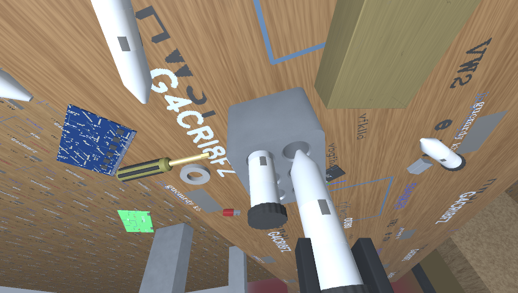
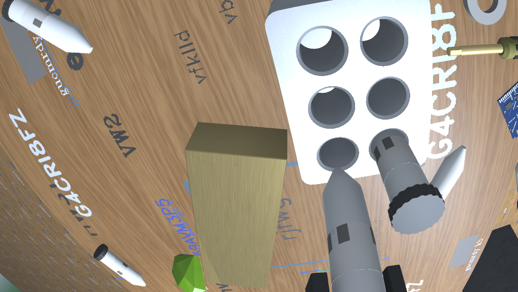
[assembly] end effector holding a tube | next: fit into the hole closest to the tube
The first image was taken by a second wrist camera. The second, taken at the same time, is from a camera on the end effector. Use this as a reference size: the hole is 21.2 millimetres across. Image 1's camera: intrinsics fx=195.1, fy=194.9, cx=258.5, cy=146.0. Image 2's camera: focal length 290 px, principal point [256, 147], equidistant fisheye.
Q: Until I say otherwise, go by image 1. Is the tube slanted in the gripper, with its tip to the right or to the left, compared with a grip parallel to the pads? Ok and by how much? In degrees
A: 4° left
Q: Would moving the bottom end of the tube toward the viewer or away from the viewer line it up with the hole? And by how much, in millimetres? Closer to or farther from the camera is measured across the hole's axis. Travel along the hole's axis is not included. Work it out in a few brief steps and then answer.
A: Image 1: tip at [299, 151], hole at [296, 152]
Image 2: tip at [337, 170], hole at [337, 155]
Let g be the gap along the axis, d the offset away from image 1's camera, and s the offset to the right in image 1
s ≈ 2.0 mm
In image 1 it looks 0.5 mm out along the axis: 0.76 g + 0.65 d - 0.01 s = 0.5
In image 2 it looks 8.1 mm out along the axis: 0.62 g - 0.79 d - 0.01 s = 8.1
Solving: g = 5.7 mm, d = -5.8 mm
Final answer: 5.8 mm away
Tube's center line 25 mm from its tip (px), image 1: [307, 179]
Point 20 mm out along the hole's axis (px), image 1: [302, 171]
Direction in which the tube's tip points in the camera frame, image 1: [-0.08, -0.71, 0.70]
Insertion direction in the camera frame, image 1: [-0.08, -0.71, 0.70]
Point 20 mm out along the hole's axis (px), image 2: [343, 179]
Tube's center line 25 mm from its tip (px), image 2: [344, 203]
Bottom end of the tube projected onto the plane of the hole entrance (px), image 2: [336, 164]
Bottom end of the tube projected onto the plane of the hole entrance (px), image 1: [297, 146]
